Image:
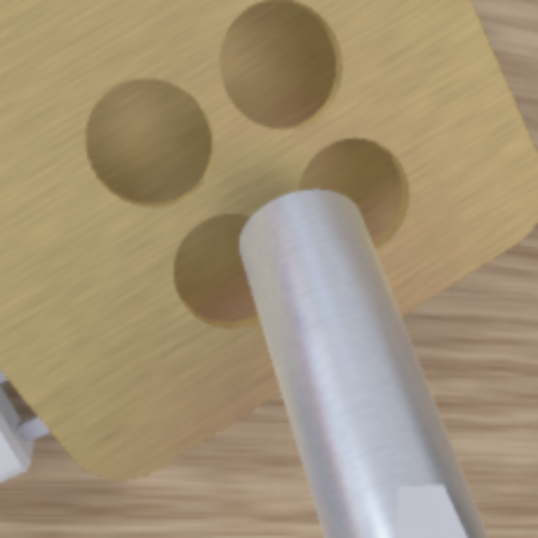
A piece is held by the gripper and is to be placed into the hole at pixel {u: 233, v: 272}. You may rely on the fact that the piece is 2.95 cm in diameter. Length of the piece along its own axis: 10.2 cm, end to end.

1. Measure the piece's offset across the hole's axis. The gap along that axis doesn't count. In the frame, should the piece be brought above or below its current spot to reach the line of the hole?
Below

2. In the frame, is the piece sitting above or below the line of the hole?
Above

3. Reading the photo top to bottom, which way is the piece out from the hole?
Toward the top

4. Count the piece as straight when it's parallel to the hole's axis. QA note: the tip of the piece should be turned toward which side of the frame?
Right

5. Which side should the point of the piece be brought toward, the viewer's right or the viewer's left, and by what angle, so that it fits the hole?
The viewer's right, 4.4°

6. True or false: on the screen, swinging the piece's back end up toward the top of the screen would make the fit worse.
False

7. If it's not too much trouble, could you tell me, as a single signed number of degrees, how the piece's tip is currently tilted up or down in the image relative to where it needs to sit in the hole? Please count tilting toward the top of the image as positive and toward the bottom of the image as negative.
+36.9°

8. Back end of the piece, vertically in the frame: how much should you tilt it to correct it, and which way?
36.9°, up

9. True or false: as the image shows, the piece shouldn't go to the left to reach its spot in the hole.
False

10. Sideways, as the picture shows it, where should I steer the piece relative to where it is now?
Further left
